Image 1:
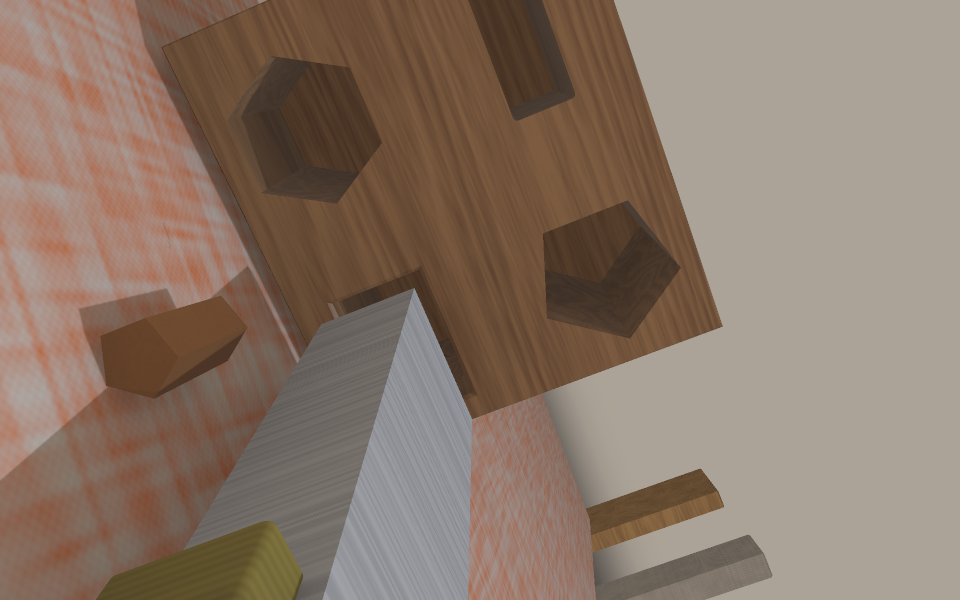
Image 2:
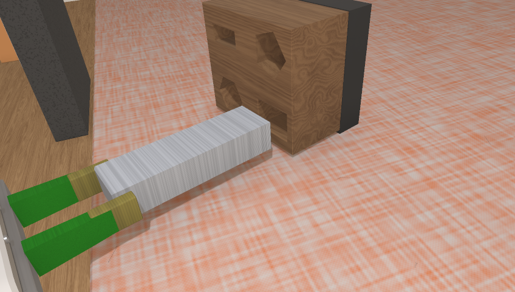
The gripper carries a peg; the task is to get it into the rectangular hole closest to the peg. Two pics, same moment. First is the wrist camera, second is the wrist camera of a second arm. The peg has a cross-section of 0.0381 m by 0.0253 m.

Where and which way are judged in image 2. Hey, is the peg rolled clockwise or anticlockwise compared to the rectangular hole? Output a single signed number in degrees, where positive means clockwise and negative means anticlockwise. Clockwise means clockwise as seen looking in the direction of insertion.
0
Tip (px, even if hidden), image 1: (398, 370)
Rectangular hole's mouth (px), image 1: (403, 350)
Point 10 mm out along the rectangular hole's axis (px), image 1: (400, 362)
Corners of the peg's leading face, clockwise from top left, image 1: (328, 325), (412, 292), (466, 414), (385, 444)
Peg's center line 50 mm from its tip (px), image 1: (373, 462)
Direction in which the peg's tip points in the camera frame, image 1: [0.00, -0.28, 0.96]
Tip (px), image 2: (257, 126)
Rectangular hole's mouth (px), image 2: (271, 119)
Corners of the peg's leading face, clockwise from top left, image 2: (244, 106), (270, 122), (271, 146), (246, 129)
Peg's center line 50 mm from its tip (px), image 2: (207, 149)
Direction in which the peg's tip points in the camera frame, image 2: [0.79, -0.39, 0.48]
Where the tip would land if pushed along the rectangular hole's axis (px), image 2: (271, 119)
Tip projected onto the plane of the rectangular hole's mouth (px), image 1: (403, 350)
